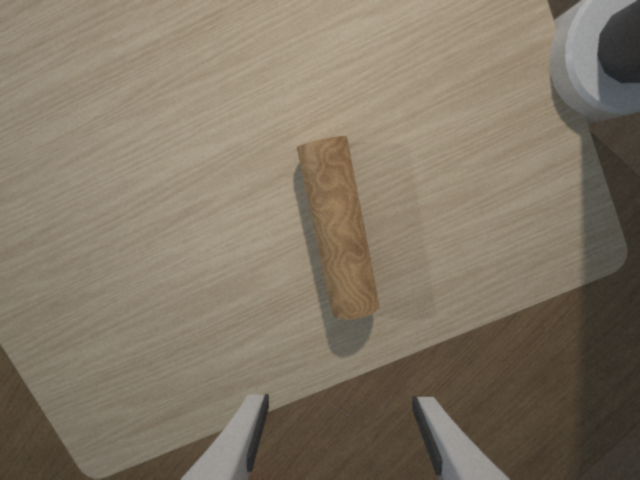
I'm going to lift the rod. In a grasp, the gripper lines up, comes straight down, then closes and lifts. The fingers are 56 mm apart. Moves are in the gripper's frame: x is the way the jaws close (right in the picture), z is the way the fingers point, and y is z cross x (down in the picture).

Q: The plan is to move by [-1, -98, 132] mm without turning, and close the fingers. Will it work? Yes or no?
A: Yes
